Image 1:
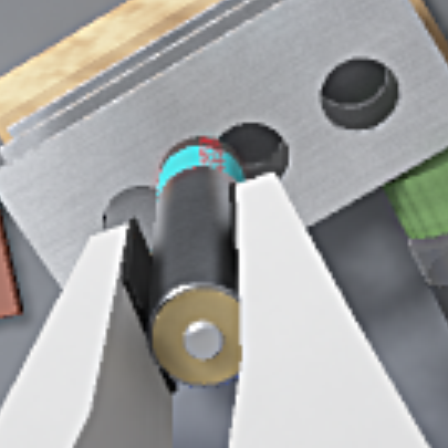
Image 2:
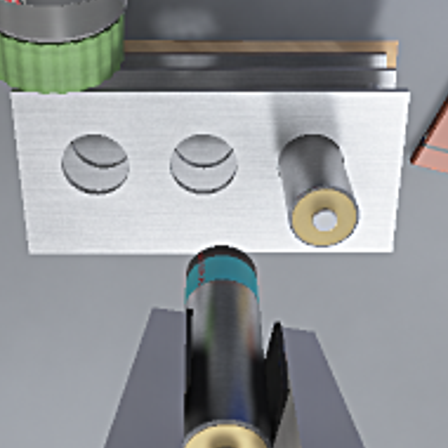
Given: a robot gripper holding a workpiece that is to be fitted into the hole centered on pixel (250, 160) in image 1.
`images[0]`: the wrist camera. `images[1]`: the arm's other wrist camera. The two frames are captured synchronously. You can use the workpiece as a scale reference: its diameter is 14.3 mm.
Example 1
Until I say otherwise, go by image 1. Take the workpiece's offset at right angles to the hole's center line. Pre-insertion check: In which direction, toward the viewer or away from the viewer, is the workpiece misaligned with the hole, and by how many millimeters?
Toward the viewer, 8.9 mm
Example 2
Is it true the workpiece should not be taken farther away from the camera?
No
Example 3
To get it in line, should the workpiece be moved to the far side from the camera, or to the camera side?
To the far side from the camera, 8.9 mm.
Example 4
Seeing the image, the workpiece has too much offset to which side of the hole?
The left
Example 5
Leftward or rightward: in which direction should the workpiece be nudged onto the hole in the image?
Rightward
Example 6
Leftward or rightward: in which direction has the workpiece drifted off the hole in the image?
Leftward
